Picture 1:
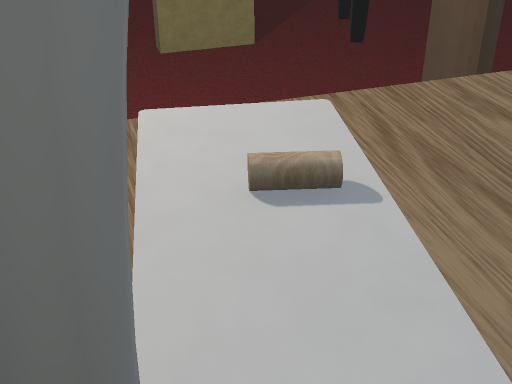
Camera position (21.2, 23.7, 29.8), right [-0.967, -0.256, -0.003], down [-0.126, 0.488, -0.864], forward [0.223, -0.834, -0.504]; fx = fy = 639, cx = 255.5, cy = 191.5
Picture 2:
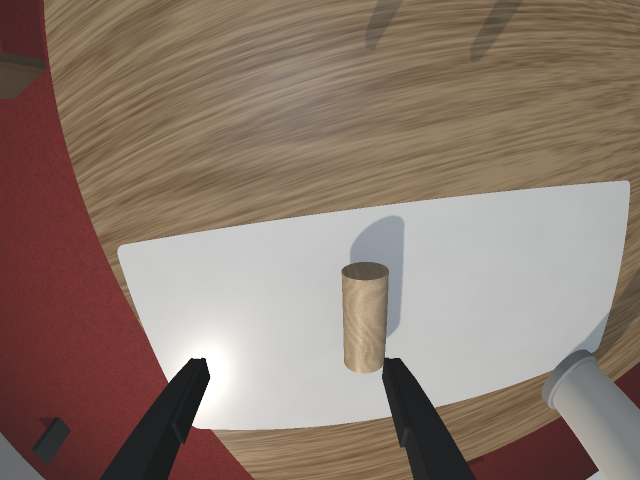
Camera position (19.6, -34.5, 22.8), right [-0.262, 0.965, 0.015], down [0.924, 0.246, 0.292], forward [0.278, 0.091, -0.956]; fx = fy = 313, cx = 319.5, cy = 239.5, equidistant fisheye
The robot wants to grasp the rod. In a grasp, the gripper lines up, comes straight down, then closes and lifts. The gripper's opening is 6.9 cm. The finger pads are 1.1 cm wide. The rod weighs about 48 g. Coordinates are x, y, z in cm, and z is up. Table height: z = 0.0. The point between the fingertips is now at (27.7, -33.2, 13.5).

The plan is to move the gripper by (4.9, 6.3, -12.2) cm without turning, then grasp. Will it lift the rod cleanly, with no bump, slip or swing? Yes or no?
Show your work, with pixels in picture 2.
Open fingertips: (321, 332) and (404, 328)
Their height above the table: 1.3 cm
Way in: clear.
The fingers overlap it by 2.2 cm from their tips.
Width at the pads: 3.4 cm
Once gripped, the pads press on it head-on.
Weight: about 48 g
Center of mass: (365, 319), 1.5 cm horizontally from the middle of where it's gripped
The pads can hold that.
Answer: Yes

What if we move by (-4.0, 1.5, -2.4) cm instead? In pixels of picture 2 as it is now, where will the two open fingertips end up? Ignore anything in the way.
(270, 266) and (434, 262)

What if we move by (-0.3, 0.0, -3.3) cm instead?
(228, 320) and (372, 318)

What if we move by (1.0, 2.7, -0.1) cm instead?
(269, 397) and (429, 388)

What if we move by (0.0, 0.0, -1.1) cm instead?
(215, 351) and (377, 350)

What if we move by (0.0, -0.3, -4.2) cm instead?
(225, 314) and (361, 313)

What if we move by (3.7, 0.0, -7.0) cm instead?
(234, 340) and (341, 340)
